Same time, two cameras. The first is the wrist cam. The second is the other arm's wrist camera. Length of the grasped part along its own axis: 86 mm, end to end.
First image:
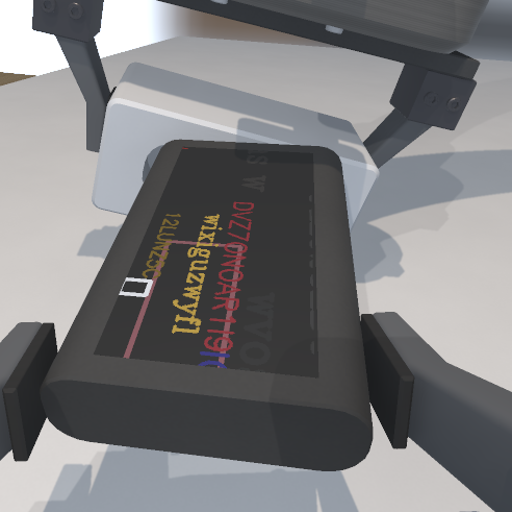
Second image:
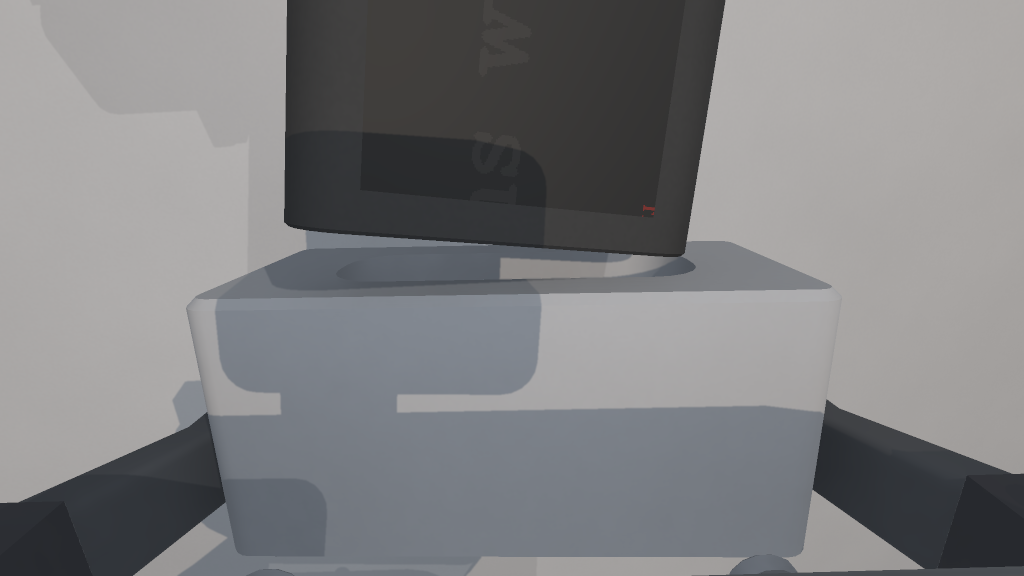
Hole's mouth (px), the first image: (231, 189)
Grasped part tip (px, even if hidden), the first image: (247, 169)
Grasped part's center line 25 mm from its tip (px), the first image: (239, 216)
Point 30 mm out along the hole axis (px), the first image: (233, 242)
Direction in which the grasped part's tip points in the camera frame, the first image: [0.14, -0.58, 0.81]
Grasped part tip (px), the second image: (498, 238)
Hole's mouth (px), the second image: (514, 264)
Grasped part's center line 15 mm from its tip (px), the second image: (508, 126)
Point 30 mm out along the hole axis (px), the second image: (509, 63)
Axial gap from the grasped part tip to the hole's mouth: 5.9 mm
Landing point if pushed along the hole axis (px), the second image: (499, 280)
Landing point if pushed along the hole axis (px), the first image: (247, 160)
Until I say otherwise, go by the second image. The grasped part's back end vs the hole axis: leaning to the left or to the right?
Right
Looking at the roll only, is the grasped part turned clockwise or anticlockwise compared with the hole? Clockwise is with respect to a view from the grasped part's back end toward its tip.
Anticlockwise
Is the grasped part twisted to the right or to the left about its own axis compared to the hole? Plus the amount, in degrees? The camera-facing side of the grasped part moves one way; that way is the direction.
16° right
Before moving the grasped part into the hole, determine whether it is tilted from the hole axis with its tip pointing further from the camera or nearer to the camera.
Nearer
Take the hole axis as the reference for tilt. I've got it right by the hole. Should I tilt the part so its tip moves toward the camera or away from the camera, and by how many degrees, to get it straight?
Tip away from the camera, 4°
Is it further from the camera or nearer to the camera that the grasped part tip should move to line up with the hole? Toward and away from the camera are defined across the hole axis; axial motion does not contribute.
Further
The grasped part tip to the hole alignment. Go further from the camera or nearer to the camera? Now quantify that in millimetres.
10.6 mm further
